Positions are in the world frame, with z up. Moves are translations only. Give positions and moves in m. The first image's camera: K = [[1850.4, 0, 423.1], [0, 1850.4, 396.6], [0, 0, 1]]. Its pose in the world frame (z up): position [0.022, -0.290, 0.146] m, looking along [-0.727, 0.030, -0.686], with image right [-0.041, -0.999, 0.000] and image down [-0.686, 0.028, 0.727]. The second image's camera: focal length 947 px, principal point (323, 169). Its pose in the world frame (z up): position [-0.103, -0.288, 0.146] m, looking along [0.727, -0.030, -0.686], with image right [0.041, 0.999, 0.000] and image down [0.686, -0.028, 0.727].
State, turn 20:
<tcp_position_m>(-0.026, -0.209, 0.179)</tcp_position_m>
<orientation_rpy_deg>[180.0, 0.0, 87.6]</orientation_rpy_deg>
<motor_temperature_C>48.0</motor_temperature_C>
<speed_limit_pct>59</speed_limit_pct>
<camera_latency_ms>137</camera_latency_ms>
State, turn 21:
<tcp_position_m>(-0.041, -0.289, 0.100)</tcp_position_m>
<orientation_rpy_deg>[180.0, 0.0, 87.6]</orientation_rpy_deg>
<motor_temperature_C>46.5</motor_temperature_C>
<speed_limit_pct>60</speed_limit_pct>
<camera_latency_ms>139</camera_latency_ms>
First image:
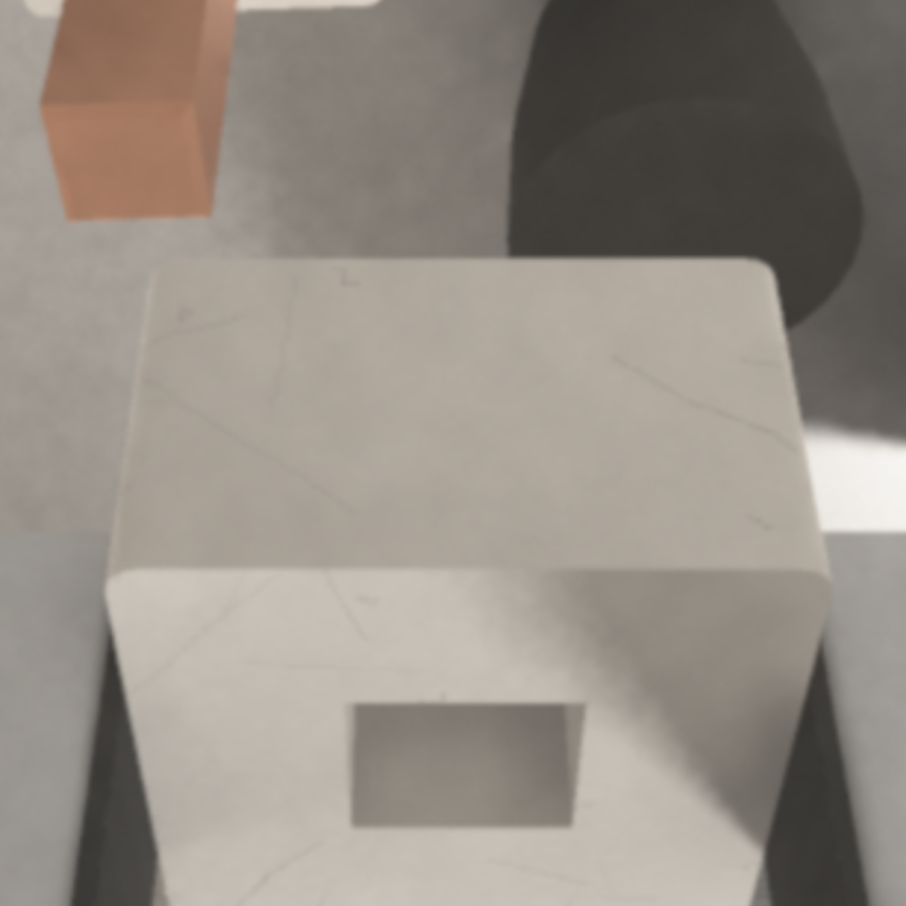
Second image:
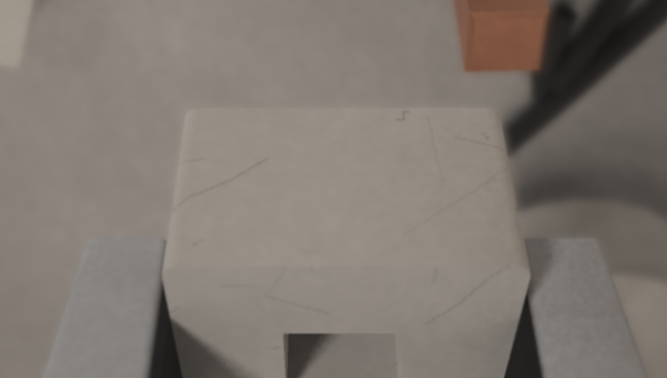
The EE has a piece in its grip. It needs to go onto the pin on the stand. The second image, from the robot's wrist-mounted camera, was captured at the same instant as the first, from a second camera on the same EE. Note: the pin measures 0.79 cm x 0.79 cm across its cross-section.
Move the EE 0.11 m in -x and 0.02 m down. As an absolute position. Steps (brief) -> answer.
Now at (-0.041, -0.289, 0.100)
Move by (-0.110, 0.000, -0.020)
x: -0.041 - 0.110 = -0.151
y: -0.289 + 0.000 = -0.289
z: 0.100 - 0.020 = 0.080
Final answer: (-0.151, -0.289, 0.080)
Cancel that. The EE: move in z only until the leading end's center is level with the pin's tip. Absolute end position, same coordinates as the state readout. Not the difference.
(-0.041, -0.289, 0.079)
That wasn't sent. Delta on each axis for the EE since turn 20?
(-0.015, -0.080, -0.079)
